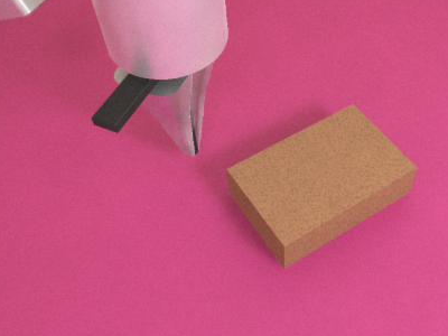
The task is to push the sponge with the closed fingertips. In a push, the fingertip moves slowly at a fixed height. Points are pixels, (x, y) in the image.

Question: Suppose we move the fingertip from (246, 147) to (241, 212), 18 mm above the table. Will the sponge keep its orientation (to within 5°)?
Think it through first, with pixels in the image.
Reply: In the image, it goes mostly down.
The center of mass is at (320, 181). Projected to the push's height, it's at (321, 177).
The push's line passes left of the center of mass.
Pushing down, left of the center of mass, turns it counterclockwise.
Answer: No
